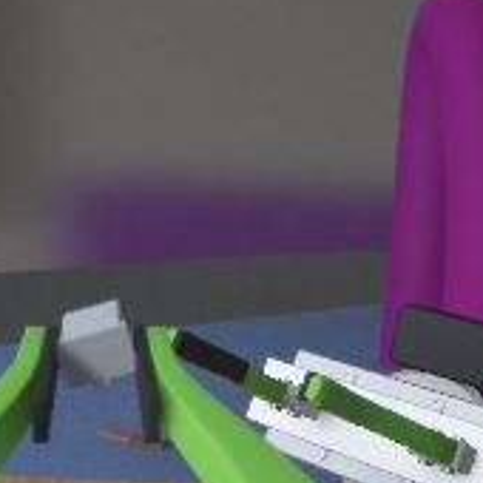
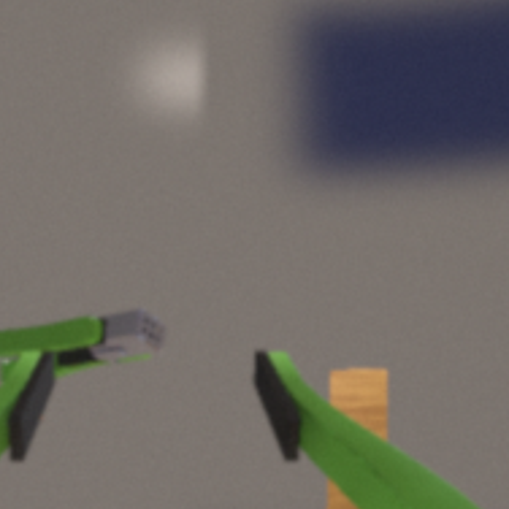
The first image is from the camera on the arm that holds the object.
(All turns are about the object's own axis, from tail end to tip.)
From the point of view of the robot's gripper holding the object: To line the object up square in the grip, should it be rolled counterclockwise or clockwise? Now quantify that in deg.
Clockwise, 17°
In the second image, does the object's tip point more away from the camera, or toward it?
Toward
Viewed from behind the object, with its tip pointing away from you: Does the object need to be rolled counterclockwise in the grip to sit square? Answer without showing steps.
No
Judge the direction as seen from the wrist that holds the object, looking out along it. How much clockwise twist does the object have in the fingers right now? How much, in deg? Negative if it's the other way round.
-17
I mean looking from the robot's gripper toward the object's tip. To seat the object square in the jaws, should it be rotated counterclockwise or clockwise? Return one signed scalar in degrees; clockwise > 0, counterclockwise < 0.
17
